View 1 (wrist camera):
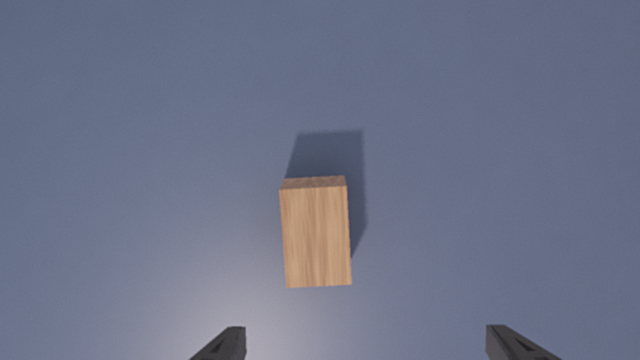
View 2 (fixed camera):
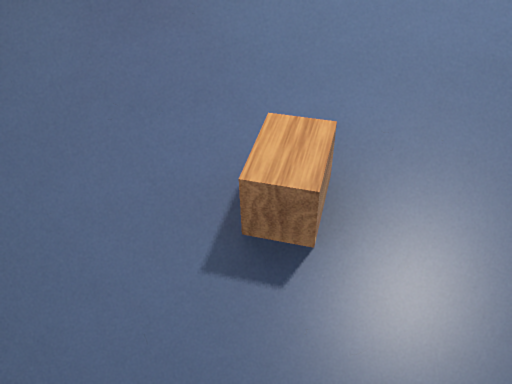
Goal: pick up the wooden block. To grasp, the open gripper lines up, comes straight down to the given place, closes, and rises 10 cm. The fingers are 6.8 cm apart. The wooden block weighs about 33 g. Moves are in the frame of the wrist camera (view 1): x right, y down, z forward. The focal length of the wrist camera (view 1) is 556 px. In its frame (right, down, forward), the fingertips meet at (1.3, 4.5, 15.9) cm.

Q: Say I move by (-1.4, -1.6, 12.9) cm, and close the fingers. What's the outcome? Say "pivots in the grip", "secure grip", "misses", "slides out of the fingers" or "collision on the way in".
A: secure grip
